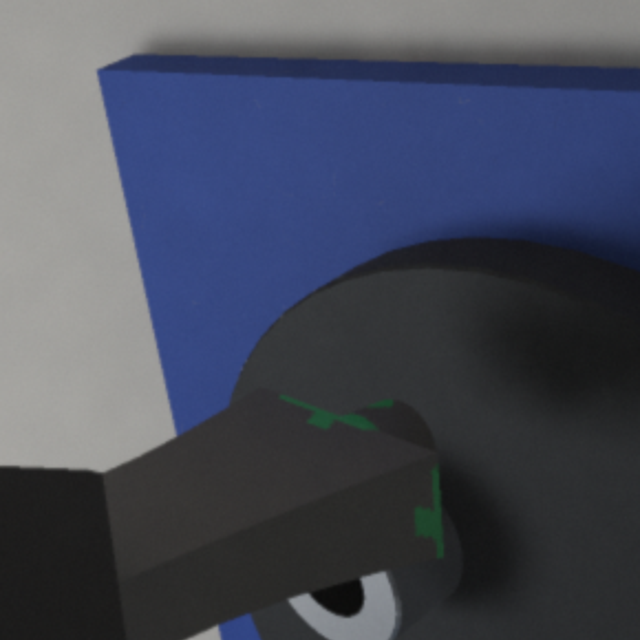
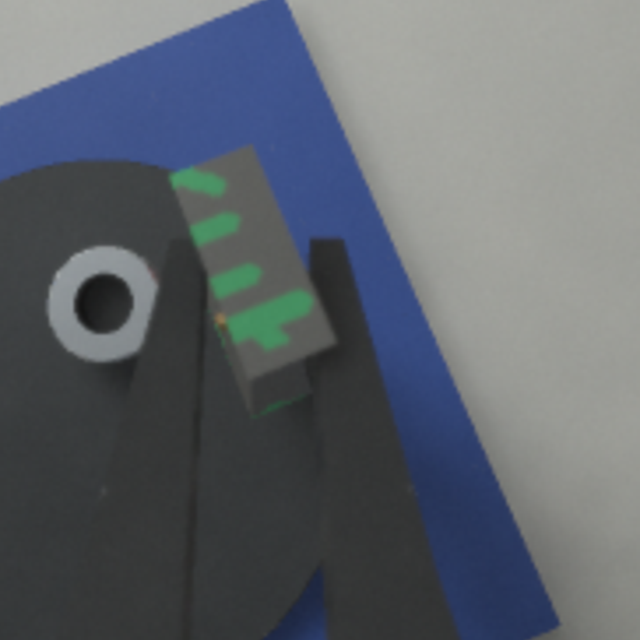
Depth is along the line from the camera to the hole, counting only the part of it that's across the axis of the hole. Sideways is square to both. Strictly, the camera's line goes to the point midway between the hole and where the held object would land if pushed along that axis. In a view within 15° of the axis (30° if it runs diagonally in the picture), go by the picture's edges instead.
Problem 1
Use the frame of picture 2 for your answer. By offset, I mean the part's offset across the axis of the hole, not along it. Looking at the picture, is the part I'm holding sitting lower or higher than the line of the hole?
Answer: lower

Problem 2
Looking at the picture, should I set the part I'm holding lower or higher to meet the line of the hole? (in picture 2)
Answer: higher

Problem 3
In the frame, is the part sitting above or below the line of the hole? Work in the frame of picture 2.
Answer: Below

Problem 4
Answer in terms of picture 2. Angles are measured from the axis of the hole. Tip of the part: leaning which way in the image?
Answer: Left

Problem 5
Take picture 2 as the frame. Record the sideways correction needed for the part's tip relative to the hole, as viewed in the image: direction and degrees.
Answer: Right, 3°

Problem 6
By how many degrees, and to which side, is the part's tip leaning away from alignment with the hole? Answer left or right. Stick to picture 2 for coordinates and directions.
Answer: 3 degrees, left

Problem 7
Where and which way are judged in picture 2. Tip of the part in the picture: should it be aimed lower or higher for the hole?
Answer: higher

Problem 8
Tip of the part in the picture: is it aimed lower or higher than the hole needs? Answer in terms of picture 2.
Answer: lower

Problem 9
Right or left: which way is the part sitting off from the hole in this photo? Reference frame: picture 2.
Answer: right
